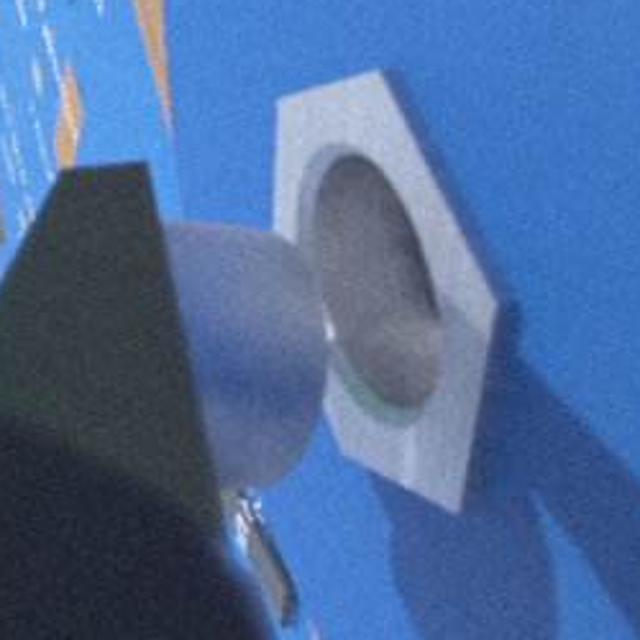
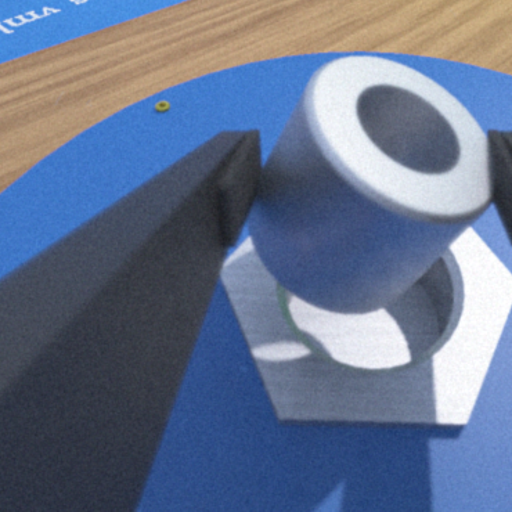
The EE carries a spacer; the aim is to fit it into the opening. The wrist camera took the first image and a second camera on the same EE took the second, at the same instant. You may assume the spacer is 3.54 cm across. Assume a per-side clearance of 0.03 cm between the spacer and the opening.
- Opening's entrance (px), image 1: (358, 284)
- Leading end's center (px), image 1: (250, 356)
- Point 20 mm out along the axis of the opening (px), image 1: (223, 315)
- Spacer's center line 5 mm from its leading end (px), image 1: (219, 354)
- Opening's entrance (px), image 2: (371, 276)
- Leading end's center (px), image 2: (335, 225)
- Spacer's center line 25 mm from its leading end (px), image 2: (397, 142)
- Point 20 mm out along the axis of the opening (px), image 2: (383, 216)
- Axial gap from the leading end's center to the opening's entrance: 15.6 mm
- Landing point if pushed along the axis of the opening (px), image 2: (331, 272)
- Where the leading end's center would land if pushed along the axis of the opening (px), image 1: (351, 331)

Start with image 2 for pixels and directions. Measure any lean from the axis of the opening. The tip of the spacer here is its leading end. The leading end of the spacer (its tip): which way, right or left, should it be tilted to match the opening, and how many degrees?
Right, 21°
